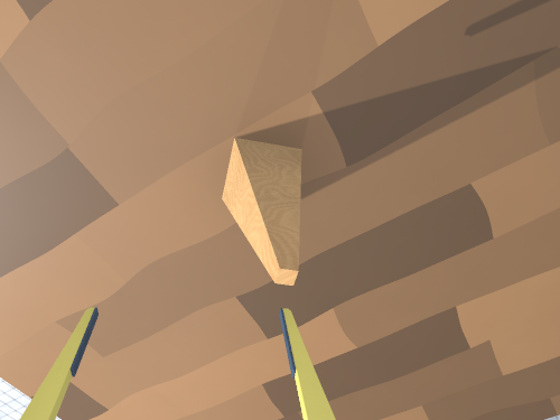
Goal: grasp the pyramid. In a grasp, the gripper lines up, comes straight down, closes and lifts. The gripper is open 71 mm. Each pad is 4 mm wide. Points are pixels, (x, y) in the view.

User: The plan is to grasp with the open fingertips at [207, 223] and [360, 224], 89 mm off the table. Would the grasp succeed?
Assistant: No.
